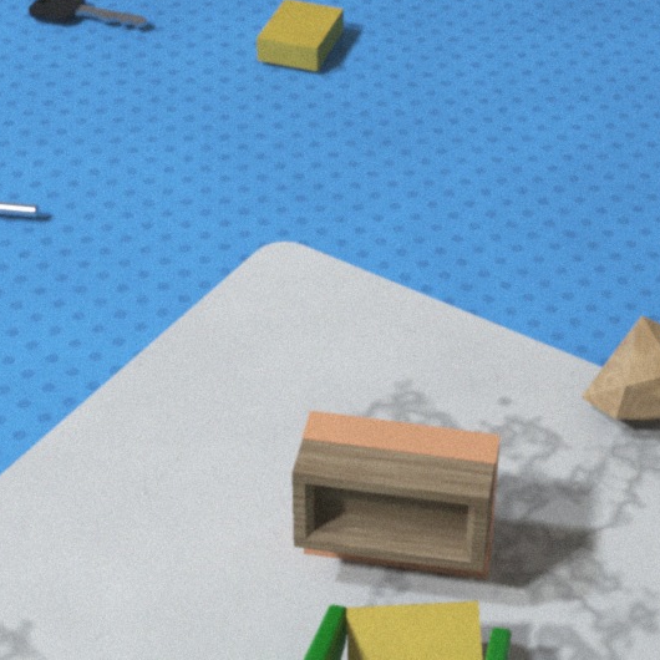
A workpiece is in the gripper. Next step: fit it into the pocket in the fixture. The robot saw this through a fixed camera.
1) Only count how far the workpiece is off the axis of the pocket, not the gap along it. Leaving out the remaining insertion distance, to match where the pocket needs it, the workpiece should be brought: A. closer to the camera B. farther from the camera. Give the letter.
A
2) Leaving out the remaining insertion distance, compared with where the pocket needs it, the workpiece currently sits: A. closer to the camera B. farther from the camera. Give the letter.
B
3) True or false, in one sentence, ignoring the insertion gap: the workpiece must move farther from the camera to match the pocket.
False, it must not move farther from the camera.
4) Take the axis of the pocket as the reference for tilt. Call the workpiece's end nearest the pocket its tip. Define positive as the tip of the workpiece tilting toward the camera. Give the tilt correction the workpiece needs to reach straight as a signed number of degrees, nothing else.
-19.3
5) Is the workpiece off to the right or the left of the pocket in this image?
The right
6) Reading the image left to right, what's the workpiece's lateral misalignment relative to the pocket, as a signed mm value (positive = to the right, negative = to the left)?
+11.9 mm
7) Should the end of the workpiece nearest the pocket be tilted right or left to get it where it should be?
right
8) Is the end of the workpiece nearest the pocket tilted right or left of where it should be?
left
